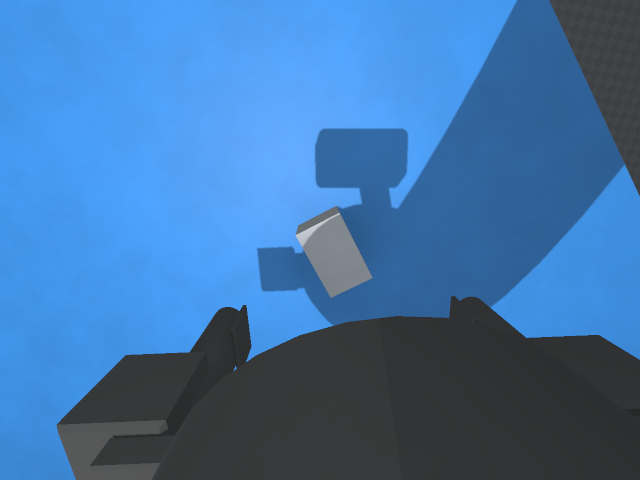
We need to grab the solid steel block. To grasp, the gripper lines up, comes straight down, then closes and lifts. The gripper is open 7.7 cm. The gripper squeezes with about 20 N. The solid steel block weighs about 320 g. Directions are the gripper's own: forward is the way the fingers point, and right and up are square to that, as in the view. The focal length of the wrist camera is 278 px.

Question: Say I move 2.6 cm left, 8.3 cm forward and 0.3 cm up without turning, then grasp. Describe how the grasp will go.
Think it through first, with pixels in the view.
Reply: Open fingertips: [238, 253] and [353, 248]
Their height above the table: 1.6 cm
Way in: a finger hits the solid steel block at [355, 244].
Answer: A finger hits the solid steel block on the way in.

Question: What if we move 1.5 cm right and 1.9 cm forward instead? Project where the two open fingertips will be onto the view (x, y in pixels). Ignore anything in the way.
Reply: [292, 300] and [462, 292]

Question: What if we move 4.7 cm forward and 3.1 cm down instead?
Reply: [273, 327] and [407, 322]
